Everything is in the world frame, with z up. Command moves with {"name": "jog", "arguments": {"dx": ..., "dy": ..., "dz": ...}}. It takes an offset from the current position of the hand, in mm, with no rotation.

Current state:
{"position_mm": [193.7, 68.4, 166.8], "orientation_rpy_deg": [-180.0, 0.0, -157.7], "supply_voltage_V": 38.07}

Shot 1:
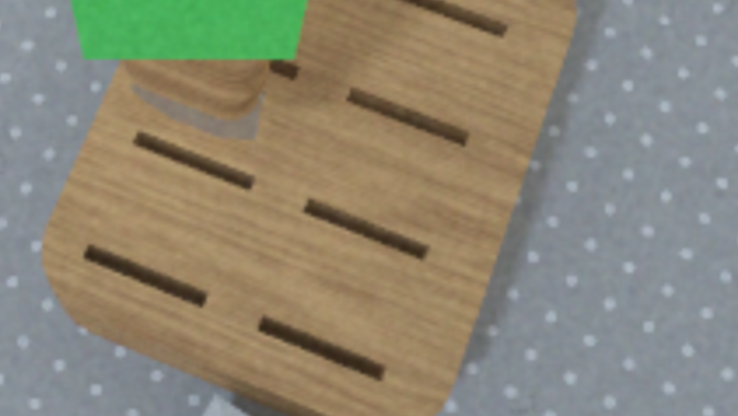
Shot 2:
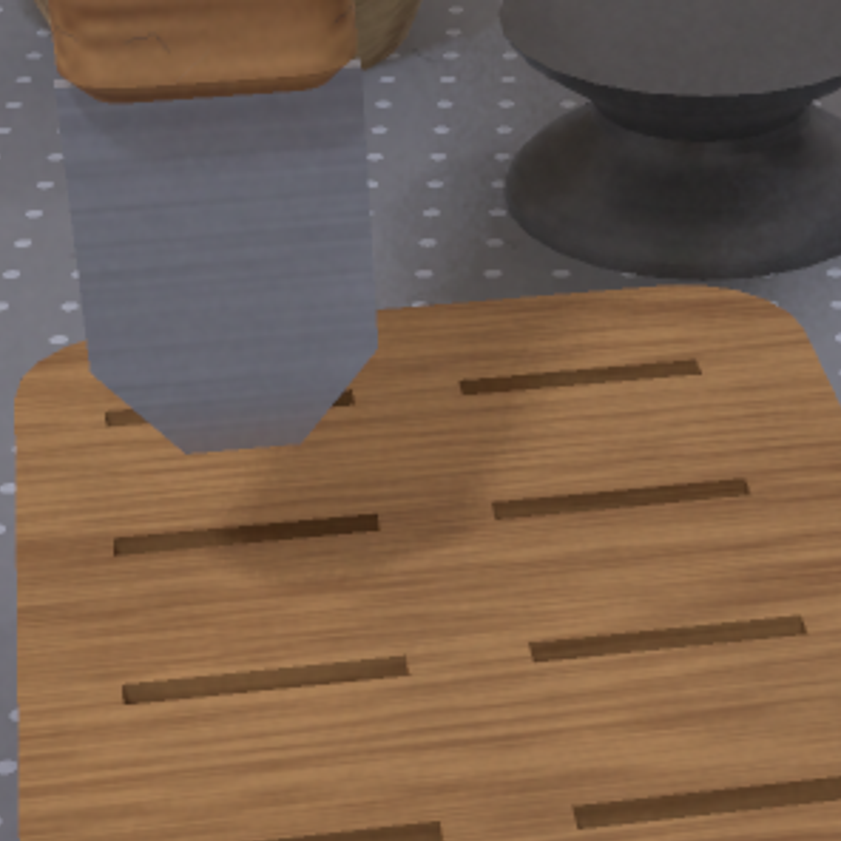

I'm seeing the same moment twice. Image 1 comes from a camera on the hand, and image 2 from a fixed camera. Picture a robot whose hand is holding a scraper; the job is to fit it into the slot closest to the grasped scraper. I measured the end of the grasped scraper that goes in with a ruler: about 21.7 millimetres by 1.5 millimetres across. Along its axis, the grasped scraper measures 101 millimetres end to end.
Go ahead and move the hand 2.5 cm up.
{"name": "jog", "arguments": {"dx": 0.0, "dy": 0.0, "dz": 25.0}}
